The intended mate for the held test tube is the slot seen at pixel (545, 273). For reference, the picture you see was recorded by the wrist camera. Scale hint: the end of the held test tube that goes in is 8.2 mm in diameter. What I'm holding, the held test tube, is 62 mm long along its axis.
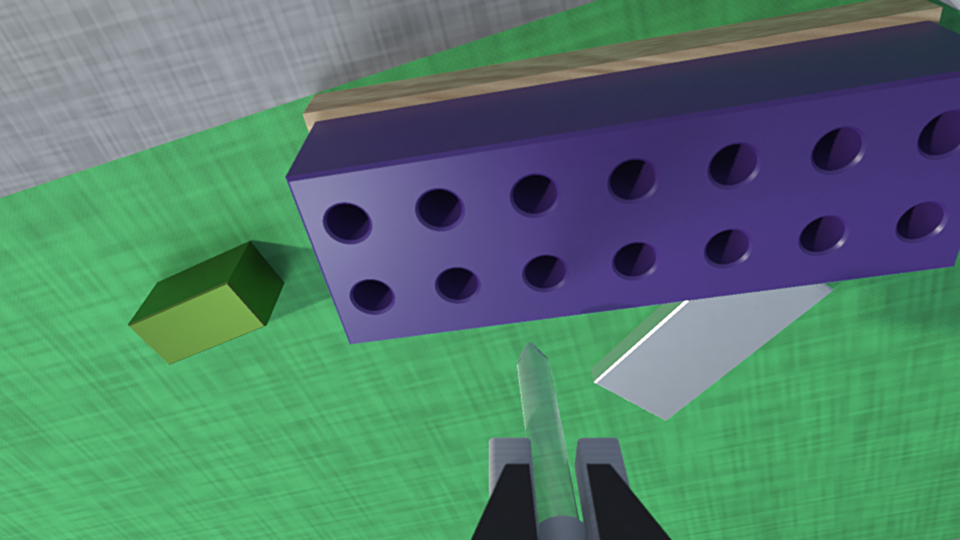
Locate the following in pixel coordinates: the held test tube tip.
[530, 345]

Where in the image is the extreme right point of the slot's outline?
[566, 271]

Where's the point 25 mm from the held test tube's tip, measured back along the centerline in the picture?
[541, 417]

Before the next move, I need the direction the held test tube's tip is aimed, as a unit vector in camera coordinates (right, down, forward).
[-0.04, -0.56, 0.83]

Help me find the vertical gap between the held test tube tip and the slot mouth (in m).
0.017

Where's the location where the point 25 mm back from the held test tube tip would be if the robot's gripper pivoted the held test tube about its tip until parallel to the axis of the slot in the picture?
[537, 419]

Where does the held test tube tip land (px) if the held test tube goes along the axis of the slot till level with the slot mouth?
[526, 304]

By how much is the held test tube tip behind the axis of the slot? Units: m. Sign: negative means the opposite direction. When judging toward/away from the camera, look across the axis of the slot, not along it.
0.010

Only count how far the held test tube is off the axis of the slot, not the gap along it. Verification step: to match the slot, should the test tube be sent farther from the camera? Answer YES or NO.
NO

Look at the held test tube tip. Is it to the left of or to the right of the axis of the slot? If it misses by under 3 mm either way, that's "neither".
left

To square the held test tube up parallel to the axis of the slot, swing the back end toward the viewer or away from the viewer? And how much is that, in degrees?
1° away

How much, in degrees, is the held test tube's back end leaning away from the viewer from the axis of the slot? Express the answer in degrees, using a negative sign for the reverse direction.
-1

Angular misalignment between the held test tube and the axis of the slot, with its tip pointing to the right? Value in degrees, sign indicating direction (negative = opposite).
-2

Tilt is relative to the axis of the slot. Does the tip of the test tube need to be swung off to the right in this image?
Yes.
